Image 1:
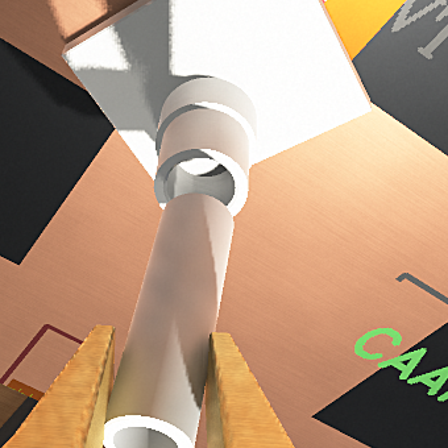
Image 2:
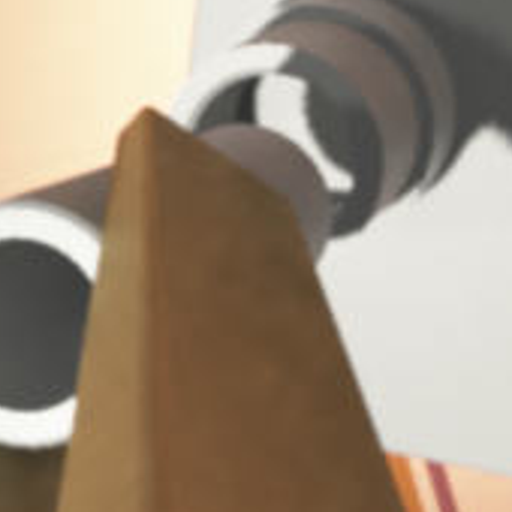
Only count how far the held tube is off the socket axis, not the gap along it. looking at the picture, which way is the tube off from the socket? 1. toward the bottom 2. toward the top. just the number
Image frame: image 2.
1
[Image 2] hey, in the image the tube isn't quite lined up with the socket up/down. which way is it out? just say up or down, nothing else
down
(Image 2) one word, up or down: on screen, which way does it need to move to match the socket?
up
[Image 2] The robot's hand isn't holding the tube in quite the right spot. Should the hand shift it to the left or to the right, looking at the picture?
It should shift it to the left.
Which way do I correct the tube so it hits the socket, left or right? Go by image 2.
left
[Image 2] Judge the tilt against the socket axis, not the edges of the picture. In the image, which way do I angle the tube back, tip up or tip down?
Tip up
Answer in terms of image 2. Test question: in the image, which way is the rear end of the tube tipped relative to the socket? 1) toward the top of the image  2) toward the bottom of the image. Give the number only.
1
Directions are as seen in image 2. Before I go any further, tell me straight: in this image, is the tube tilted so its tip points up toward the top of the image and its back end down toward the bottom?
No
